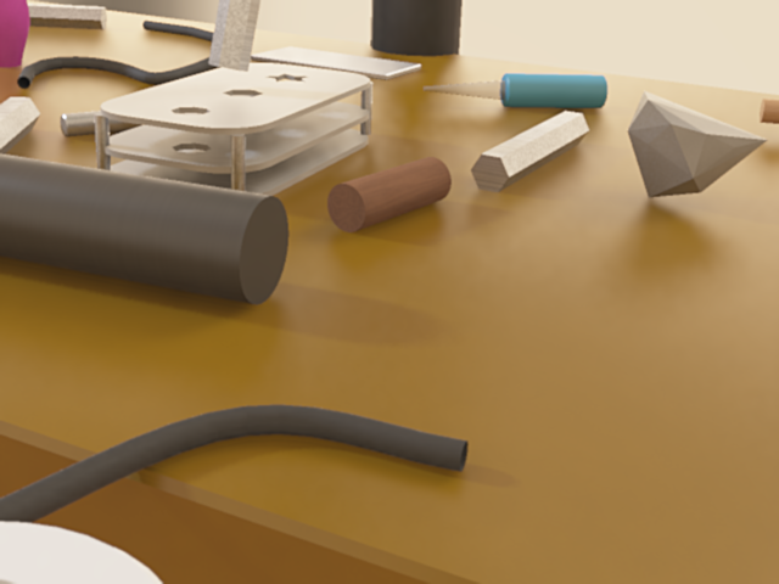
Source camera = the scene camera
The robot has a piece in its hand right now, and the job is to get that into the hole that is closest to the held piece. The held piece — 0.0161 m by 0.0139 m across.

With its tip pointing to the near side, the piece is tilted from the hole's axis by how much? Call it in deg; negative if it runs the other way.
7.4

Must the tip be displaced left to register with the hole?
No

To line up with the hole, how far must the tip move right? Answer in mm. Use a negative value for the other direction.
6

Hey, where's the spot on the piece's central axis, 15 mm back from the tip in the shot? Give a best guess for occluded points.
(234, 30)

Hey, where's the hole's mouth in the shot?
(243, 93)

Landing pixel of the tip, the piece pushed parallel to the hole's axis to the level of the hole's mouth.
(228, 87)

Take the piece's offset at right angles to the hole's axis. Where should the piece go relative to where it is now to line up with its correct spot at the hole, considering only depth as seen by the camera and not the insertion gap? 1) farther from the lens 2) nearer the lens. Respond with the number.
2

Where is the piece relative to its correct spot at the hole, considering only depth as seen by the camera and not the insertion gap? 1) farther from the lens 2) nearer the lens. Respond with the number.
1

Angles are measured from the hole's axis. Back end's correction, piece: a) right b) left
b

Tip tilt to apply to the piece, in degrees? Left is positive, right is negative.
-10.5°

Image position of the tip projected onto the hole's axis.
(242, 72)

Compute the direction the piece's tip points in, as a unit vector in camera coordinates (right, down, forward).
[-0.21, 0.95, 0.23]

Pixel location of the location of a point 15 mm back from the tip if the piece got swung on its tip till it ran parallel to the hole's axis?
(227, 30)

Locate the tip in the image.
(228, 67)

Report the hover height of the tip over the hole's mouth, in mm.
8 mm
